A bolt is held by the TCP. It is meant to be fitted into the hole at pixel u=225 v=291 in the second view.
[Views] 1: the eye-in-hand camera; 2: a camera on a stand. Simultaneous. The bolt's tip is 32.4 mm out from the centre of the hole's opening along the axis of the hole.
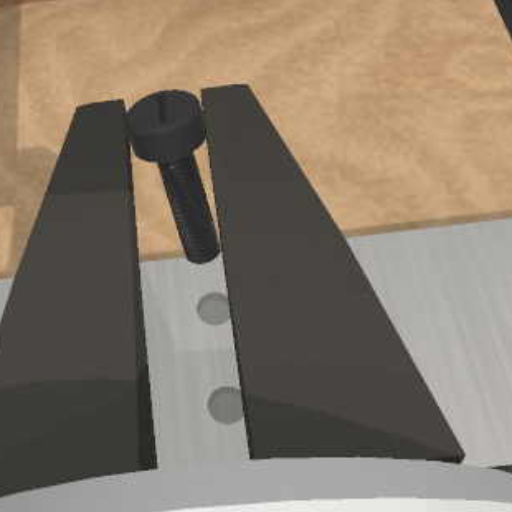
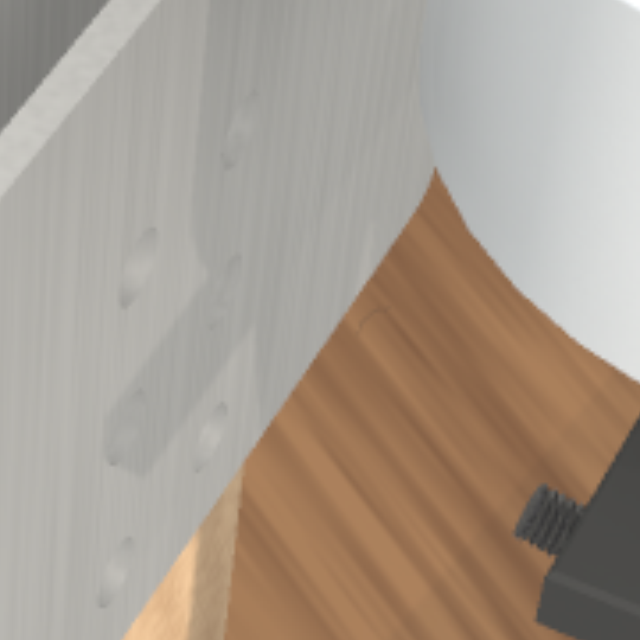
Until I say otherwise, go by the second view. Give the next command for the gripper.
Swing the bolt's tail end 7 degrees up in the image and 19 degrees towards the camera, pivoting on its tip. Move the bolt 8.2 mm up in the image and 10.3 mm towards the camera. Then guide it straight in.

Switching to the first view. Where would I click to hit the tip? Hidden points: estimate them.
(203, 252)

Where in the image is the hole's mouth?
(227, 404)

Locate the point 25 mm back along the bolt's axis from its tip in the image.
(165, 125)

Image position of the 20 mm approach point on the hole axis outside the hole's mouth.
(222, 358)

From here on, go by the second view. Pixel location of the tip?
(528, 509)

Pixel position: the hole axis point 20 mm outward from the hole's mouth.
(421, 369)

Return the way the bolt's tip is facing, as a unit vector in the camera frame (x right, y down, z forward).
[-0.88, -0.47, -0.09]

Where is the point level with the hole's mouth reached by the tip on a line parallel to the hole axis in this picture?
(219, 383)

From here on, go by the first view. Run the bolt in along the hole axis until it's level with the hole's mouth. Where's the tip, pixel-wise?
(214, 340)
